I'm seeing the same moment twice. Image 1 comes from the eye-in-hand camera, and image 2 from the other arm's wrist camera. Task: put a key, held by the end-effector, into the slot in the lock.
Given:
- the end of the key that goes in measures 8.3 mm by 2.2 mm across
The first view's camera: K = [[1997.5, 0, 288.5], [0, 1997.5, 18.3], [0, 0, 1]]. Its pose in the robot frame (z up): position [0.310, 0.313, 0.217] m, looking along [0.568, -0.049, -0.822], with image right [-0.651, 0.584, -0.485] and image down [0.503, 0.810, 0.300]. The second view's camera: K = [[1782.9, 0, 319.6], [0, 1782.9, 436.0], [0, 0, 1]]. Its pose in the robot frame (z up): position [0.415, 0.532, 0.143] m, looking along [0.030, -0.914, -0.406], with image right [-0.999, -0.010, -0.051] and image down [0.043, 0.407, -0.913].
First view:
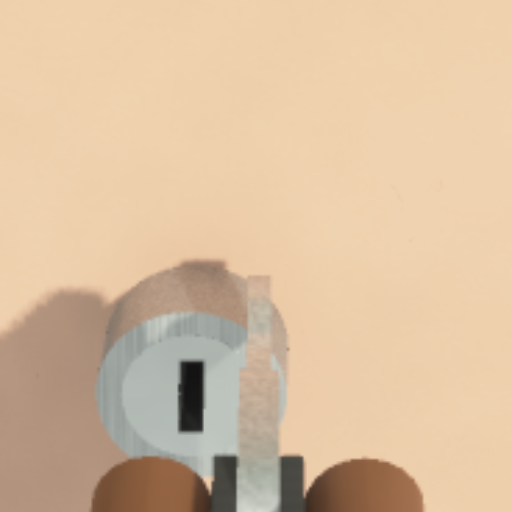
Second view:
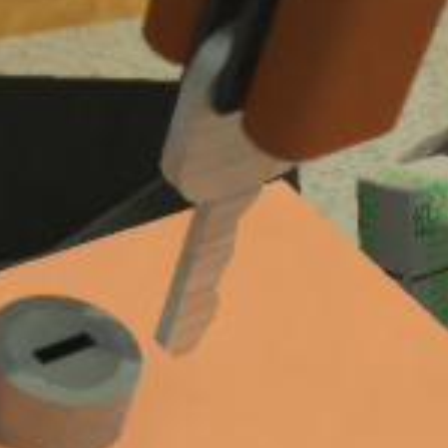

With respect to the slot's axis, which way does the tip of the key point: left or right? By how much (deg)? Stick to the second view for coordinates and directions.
0°
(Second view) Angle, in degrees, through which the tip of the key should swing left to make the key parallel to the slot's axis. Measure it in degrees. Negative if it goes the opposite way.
0
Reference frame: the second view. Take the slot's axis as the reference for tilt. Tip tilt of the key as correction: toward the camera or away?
As correction, the tip should be tilted 3° toward the camera.
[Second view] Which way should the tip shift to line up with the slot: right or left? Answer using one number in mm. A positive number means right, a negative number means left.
-13.5
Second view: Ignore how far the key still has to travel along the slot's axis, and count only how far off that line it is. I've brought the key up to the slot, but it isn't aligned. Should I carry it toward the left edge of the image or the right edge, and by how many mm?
The left edge, 13.5 mm
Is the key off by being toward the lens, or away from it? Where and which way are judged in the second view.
Away from the lens, 5.7 mm.
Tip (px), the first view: (259, 286)
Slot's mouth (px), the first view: (191, 396)
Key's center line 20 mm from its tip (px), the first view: (258, 399)
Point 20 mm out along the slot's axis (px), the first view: (178, 510)
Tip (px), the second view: (178, 350)
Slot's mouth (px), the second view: (64, 348)
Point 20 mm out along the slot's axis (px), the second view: (99, 223)
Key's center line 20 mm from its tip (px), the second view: (217, 233)
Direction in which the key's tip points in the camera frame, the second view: [-0.28, 0.66, 0.70]
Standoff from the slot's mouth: 0.2 mm
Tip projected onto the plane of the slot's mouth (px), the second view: (178, 351)
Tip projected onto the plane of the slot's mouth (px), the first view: (259, 285)
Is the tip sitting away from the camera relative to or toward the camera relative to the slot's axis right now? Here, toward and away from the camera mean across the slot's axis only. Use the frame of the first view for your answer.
Toward
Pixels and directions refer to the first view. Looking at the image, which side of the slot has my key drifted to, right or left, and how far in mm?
Right, 5.9 mm
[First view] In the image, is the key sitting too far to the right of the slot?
Yes
